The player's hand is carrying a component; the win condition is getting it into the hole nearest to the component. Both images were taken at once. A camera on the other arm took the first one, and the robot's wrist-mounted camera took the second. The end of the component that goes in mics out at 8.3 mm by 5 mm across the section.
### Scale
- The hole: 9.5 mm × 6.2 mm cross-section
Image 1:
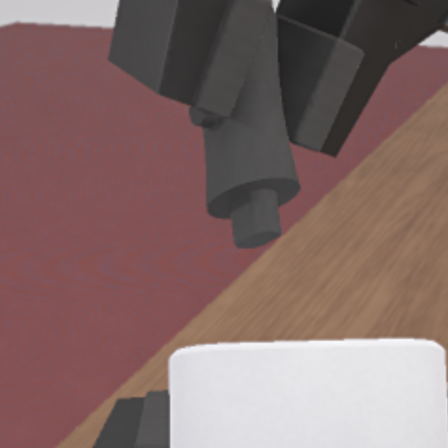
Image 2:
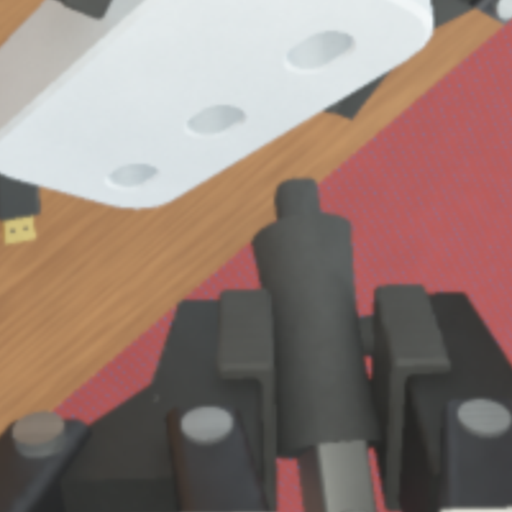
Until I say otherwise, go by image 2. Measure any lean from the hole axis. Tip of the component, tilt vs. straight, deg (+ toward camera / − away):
4.2°
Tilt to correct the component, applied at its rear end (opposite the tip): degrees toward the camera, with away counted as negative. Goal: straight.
4.2°
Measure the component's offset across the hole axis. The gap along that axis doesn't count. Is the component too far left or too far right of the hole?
left
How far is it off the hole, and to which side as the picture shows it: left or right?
4.2 mm to the left
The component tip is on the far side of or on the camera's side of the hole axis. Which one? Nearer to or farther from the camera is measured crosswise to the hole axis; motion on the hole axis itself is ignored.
far side
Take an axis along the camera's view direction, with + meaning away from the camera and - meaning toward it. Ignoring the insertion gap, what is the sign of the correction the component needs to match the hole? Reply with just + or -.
-
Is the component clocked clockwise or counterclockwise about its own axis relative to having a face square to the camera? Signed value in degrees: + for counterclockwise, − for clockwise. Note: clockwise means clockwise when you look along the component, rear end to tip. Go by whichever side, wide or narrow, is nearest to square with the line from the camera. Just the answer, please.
-10.6
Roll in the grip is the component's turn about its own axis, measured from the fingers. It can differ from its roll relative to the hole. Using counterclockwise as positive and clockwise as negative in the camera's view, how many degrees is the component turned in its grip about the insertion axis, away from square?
-6.1°
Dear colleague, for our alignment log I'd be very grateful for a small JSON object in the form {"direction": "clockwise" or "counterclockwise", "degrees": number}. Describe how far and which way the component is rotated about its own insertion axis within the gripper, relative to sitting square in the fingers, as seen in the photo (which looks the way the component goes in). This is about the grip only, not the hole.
{"direction": "clockwise", "degrees": 6.1}
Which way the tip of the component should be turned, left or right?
It should be turned to the right.
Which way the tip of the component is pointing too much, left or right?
It points too much to the left.
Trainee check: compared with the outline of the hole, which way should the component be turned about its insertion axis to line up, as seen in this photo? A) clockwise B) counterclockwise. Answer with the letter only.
A
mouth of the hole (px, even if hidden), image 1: (255, 356)
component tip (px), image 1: (257, 240)
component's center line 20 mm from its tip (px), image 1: (240, 110)
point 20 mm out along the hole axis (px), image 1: (251, 212)
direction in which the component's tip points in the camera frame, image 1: [0.12, 0.99, -0.11]
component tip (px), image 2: (294, 189)
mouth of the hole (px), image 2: (318, 53)
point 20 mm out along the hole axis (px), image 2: (329, 195)
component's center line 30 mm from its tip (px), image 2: (327, 434)
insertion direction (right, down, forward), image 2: [-0.03, -0.92, 0.39]
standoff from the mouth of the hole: 17.5 mm
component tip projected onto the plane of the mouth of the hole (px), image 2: (287, 68)
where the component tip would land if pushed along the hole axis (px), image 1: (261, 360)
